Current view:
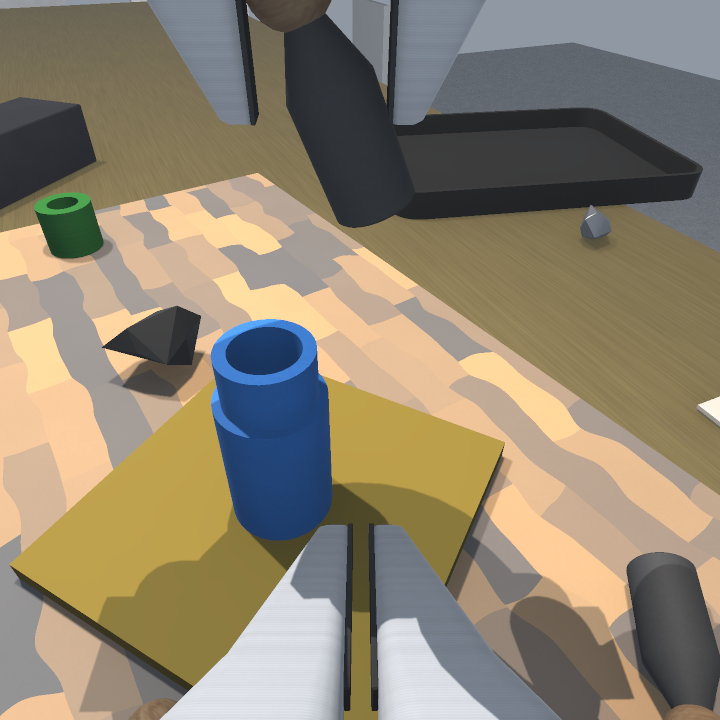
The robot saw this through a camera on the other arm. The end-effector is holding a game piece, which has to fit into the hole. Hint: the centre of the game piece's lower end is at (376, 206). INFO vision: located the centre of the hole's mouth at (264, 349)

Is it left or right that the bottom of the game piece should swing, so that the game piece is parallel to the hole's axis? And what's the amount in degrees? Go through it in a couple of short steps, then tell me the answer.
Bottom at (376, 206)
30 mm back along its center line: (304, 23)
If it were straight, that would be at (381, 8)
The difference has a component of 76.3 px left
At about 6.95 px/mm, that's 76.3 / 6.95 = 11.0 mm
Its back end leans asin(11.0 / 30) = 22° that way, so its bottom points right
Answer: Left, 22°
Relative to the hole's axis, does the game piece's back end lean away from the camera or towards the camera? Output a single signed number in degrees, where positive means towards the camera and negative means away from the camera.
-3
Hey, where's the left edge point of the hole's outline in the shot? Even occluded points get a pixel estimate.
(225, 351)
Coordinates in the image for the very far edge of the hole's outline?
(266, 326)
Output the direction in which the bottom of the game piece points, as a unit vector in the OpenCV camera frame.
[0.36, 0.74, 0.57]
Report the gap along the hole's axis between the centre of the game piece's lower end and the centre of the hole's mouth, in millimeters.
30.7 mm
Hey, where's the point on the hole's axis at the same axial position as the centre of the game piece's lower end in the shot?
(246, 211)
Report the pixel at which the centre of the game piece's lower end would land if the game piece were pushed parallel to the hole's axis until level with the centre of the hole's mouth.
(372, 343)
